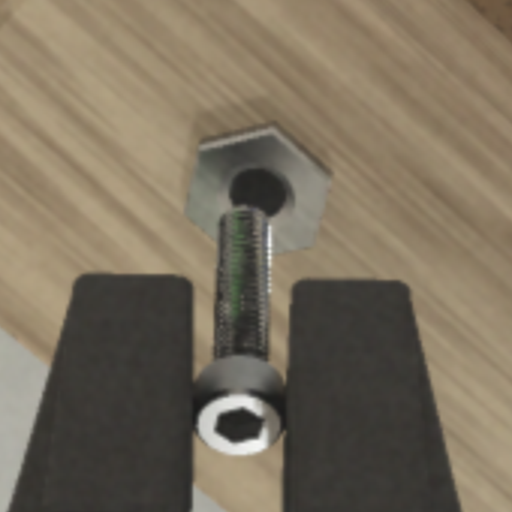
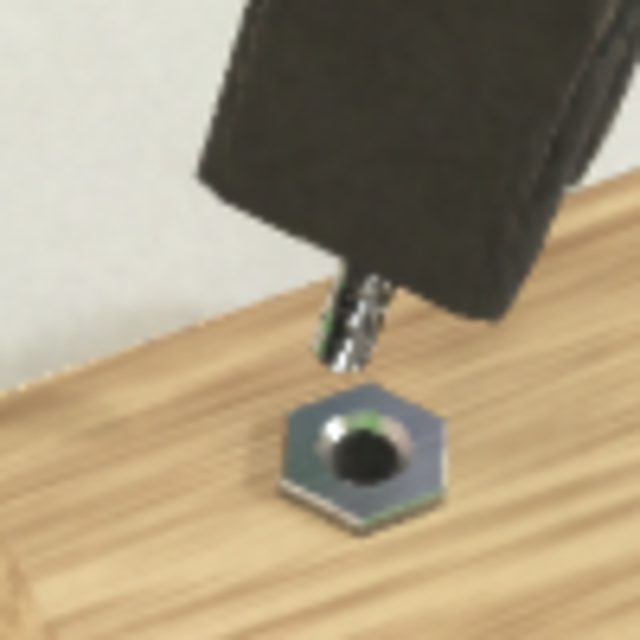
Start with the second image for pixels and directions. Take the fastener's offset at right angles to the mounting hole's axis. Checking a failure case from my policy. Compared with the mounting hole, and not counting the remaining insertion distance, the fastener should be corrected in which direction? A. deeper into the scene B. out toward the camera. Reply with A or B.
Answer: B

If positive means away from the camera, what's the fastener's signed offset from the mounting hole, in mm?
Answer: +1.0 mm

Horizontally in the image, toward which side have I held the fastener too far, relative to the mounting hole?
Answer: The left.

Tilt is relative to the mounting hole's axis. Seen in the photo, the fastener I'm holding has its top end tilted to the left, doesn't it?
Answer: No

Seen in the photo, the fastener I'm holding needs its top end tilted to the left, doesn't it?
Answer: Yes
